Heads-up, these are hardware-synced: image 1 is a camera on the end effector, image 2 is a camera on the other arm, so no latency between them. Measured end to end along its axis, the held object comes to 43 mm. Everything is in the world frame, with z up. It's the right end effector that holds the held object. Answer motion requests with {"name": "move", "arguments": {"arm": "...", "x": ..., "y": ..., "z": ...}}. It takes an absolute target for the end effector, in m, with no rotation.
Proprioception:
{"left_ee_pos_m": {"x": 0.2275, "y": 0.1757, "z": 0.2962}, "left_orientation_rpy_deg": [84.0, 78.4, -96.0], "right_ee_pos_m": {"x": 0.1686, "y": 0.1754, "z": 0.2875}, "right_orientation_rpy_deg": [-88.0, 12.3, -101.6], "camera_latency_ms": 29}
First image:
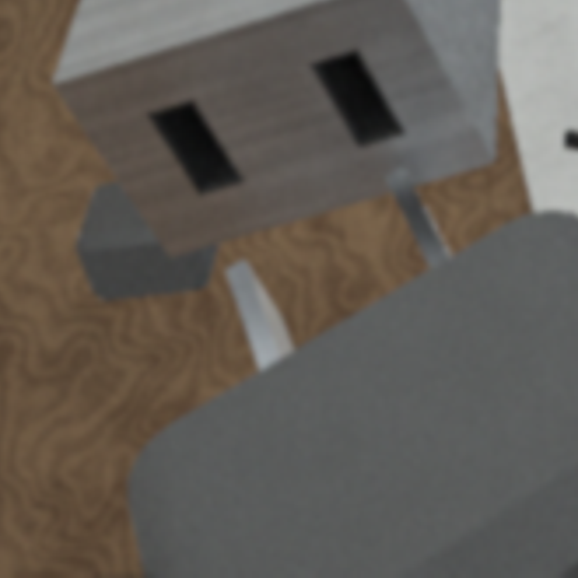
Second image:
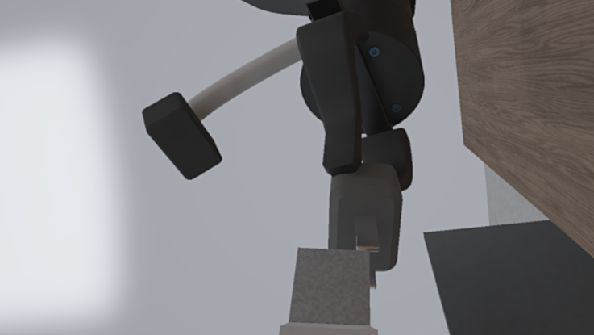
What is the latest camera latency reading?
29 ms
